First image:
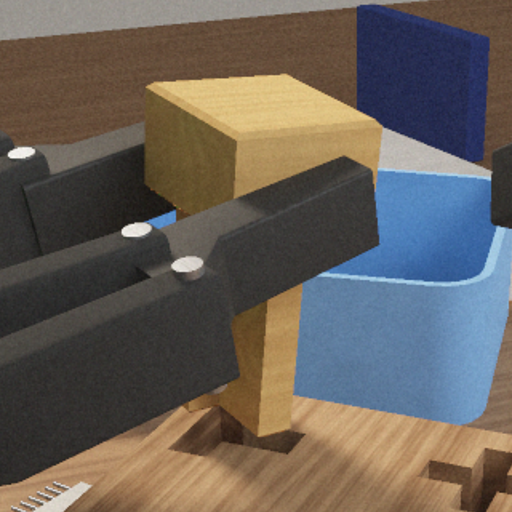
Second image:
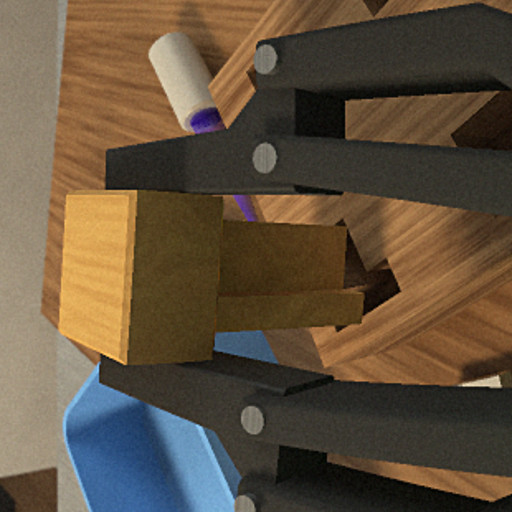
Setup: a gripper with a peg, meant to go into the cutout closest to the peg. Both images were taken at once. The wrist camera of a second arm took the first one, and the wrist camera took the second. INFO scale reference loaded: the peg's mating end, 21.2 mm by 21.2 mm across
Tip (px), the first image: (244, 412)
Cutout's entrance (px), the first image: (245, 433)
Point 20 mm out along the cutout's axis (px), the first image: (240, 342)
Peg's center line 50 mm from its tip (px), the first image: (260, 169)
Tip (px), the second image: (335, 271)
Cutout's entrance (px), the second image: (349, 269)
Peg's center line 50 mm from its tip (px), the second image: (148, 270)
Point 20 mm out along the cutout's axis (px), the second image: (289, 277)
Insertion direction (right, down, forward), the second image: [0.89, -0.03, 0.46]
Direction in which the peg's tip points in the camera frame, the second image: [0.91, 0.06, 0.40]
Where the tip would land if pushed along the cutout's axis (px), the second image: (349, 269)
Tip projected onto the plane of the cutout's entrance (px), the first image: (245, 433)
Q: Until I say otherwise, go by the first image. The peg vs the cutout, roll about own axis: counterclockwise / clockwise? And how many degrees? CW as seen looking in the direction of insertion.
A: Clockwise, 32°
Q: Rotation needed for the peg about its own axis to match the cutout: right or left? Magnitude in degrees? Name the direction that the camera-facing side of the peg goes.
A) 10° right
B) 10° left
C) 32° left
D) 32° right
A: D
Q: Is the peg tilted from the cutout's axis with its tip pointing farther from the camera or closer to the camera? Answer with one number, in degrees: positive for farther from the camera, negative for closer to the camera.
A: 2
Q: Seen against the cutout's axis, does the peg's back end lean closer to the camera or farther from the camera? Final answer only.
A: Closer
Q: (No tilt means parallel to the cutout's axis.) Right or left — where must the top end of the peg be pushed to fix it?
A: It must be pushed to the left.
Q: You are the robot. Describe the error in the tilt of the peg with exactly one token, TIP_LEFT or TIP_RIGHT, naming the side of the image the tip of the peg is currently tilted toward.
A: TIP_LEFT
